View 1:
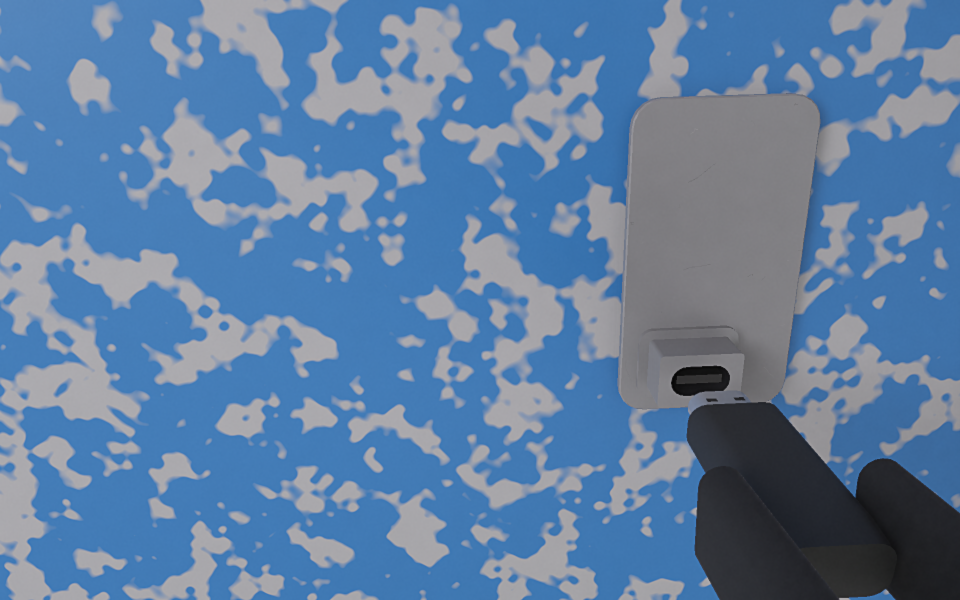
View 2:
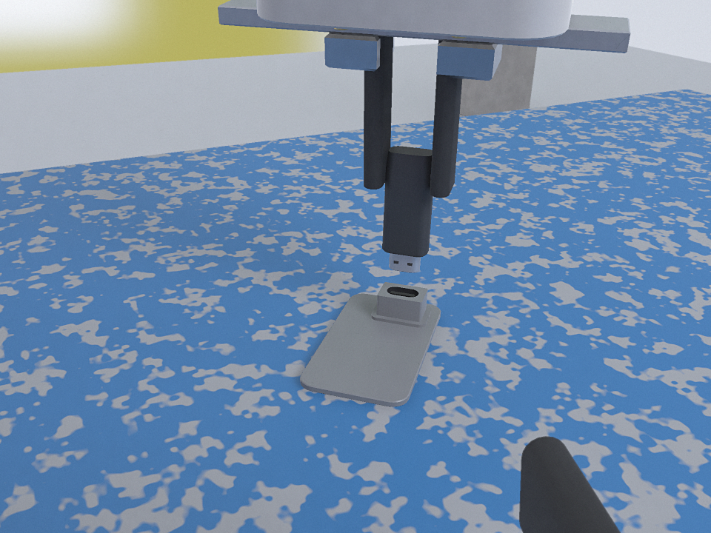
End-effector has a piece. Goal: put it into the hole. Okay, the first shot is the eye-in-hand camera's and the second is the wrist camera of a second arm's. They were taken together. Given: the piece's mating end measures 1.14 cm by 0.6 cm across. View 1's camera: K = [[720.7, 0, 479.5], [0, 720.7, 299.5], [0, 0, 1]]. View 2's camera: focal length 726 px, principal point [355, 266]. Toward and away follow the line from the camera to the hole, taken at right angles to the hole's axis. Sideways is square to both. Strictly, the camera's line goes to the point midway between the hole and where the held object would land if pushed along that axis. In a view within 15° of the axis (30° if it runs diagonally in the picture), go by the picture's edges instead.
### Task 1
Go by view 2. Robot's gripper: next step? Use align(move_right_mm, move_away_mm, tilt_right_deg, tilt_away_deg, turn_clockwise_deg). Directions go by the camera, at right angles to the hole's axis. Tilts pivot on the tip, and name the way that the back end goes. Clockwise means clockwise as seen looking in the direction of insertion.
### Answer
align(0.0, 0.0, 0, 0, 0)
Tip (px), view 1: [717, 404]
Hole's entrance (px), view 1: [700, 380]
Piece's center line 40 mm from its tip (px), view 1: [821, 550]
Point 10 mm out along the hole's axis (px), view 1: [718, 405]
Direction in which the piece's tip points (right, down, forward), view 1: [-0.04, -0.36, 0.93]
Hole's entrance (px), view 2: [402, 291]
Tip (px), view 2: [404, 268]
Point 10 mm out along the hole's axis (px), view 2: [404, 267]
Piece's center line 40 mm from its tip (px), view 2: [410, 163]
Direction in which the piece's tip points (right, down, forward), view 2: [-0.03, 0.90, 0.44]
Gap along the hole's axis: 9.7 mm
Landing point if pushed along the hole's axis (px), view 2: [402, 291]
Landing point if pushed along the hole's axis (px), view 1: [700, 380]
